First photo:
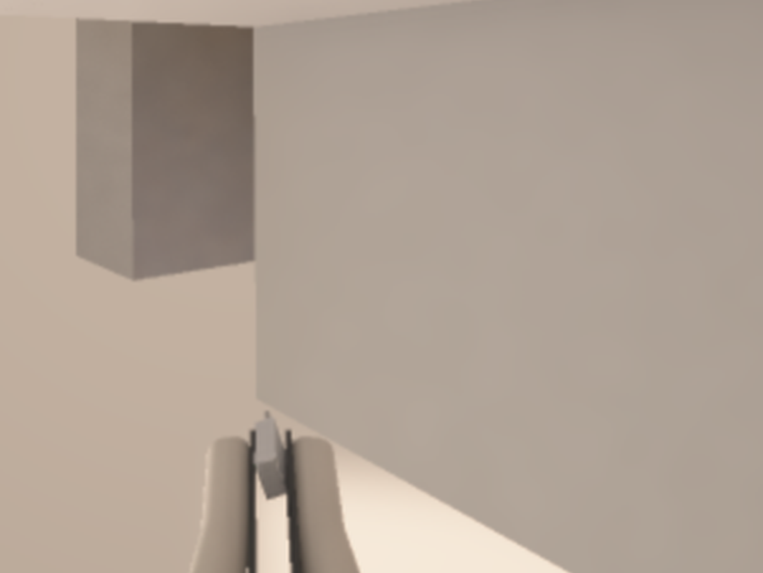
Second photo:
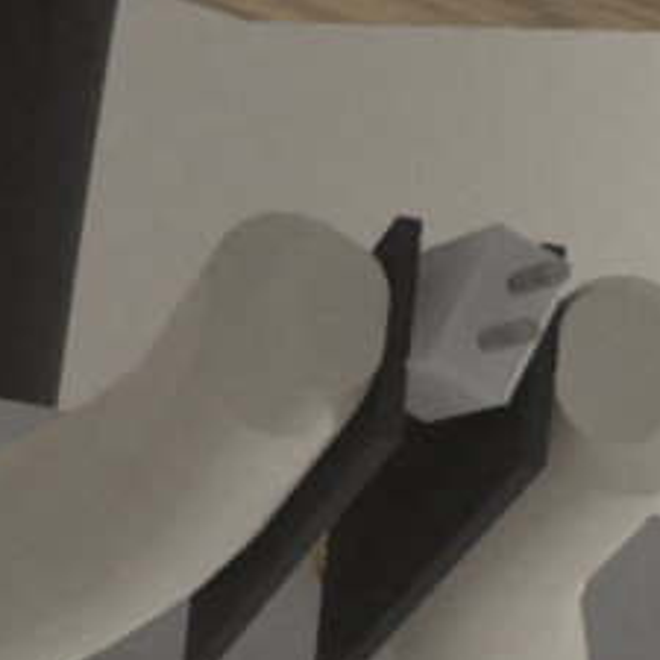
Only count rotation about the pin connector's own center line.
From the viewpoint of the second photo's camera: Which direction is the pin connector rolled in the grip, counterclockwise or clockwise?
clockwise
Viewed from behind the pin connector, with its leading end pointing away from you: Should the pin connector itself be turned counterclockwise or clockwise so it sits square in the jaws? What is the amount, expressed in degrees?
clockwise, 18 degrees
